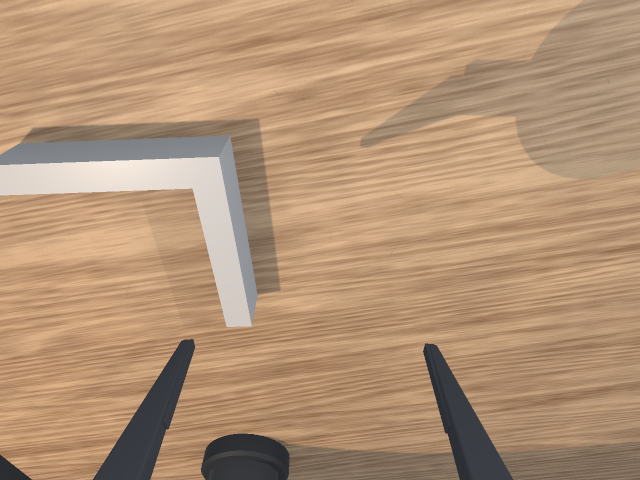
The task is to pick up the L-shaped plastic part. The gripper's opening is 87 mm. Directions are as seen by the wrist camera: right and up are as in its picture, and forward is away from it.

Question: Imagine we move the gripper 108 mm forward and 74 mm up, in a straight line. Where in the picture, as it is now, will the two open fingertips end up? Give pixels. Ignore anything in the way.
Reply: [246, 185] and [380, 189]

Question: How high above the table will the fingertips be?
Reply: -14 mm

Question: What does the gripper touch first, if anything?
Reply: The L-shaped plastic part

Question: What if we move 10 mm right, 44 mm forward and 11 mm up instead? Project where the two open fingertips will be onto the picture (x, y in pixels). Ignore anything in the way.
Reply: [242, 297] and [419, 301]

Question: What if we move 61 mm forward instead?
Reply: [230, 313] and [394, 316]

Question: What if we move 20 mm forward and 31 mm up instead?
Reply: [209, 257] and [411, 262]

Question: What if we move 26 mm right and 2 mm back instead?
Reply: [261, 344] and [493, 348]
